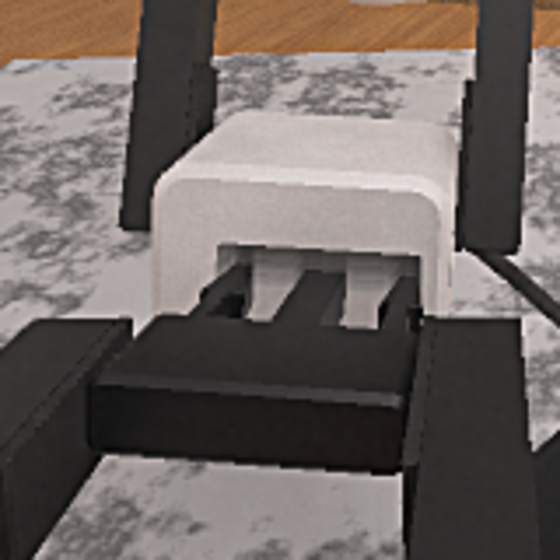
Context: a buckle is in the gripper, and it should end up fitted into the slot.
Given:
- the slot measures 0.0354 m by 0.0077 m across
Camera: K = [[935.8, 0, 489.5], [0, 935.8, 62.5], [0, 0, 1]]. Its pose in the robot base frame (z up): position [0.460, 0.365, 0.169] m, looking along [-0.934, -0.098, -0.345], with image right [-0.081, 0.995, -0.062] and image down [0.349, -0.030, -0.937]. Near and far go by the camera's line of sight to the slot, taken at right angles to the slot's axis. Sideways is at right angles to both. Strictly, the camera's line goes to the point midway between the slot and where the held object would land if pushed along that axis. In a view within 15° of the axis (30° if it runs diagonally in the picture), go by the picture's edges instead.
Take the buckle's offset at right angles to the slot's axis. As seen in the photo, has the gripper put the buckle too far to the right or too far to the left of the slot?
It has put it too far to the right.

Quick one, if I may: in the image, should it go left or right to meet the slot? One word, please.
left

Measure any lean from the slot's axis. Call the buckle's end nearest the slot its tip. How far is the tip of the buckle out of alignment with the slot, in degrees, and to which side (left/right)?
3 degrees, right

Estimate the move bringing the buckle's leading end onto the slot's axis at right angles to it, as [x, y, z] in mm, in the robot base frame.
[-0.2, -1.6, 2.2]

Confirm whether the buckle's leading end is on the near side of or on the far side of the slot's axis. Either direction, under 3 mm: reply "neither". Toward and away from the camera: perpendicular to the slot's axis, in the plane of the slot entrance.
neither

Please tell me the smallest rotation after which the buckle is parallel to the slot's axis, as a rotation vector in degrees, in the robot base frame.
[-1, 5, 1]

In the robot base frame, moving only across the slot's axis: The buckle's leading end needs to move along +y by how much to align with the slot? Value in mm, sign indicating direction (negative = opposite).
-1.6

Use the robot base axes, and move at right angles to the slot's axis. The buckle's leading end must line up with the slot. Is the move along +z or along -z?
+z

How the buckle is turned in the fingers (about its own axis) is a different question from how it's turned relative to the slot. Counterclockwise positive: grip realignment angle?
+4°

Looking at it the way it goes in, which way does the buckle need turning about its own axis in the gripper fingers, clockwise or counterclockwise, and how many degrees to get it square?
4° counterclockwise

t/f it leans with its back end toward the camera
true

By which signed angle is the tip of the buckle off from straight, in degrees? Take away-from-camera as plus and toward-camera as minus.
+4°

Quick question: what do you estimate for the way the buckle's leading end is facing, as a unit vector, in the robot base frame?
[-0.96, -0.07, -0.26]

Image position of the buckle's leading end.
[325, 290]

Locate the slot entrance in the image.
[319, 270]

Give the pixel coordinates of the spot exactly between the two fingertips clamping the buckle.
[280, 360]

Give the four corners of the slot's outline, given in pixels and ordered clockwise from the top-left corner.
[216, 242], [422, 255], [420, 297], [215, 284]

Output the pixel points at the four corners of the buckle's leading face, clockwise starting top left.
[234, 263], [419, 276], [417, 318], [232, 304]

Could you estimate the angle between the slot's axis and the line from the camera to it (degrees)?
25°

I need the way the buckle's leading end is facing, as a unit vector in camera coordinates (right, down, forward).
[0.02, -0.09, 1.00]

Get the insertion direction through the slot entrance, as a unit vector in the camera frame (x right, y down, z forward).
[0.00, -0.18, 0.98]

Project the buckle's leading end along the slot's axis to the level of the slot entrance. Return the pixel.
[329, 281]
